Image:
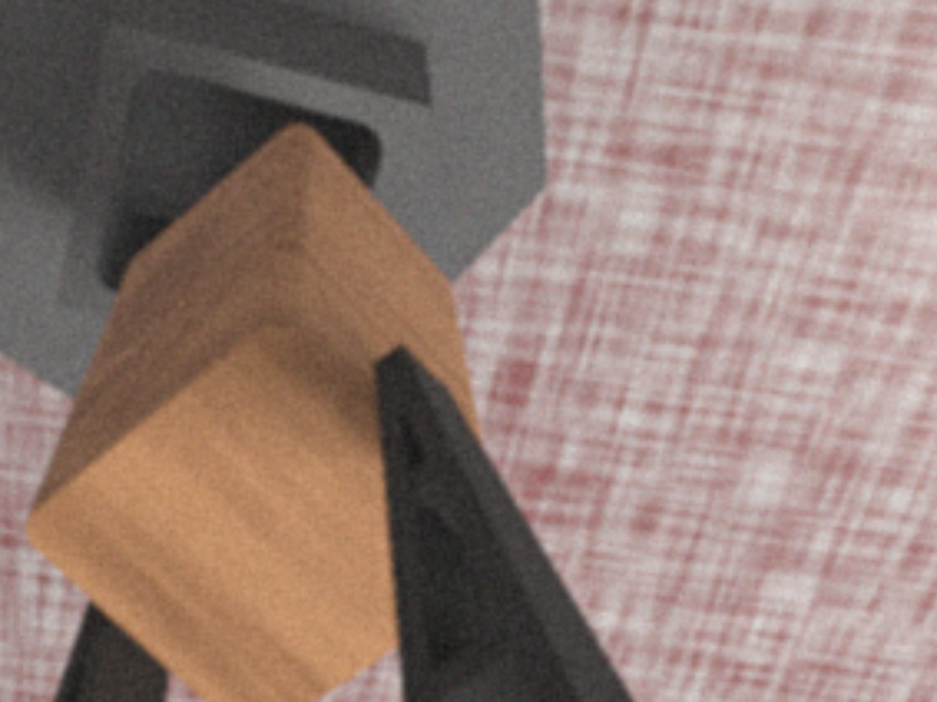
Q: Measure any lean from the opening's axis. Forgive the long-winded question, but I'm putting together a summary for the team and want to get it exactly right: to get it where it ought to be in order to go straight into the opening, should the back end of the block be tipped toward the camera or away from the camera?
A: Away
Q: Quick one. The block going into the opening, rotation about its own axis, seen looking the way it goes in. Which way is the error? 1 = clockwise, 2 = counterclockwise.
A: 1
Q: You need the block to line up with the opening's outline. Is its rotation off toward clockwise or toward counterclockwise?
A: It's off toward clockwise.
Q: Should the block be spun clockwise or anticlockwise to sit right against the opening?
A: anticlockwise
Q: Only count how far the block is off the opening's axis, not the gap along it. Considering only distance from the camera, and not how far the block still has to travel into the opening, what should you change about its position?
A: Move it closer to the camera
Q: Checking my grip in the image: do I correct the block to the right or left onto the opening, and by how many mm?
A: Left, 12.1 mm
